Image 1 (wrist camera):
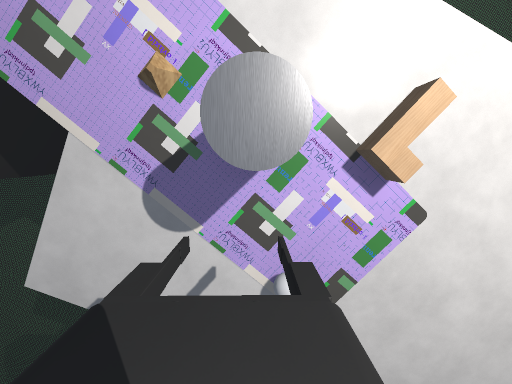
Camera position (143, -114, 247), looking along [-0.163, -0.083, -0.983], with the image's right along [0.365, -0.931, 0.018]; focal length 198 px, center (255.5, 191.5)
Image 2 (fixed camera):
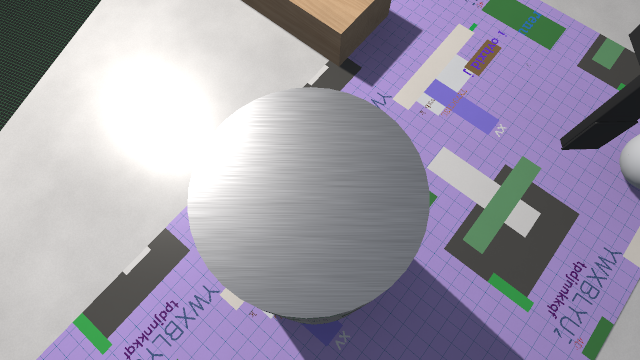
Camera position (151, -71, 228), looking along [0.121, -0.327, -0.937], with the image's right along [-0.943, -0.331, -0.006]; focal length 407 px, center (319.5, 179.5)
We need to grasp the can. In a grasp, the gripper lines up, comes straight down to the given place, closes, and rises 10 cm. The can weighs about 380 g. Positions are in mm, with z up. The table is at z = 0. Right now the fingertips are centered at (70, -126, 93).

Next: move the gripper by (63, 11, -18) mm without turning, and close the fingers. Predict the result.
It slips out as the fingers close.

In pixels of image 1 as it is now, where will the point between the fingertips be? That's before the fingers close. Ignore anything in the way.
(248, 166)

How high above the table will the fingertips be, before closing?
75 mm
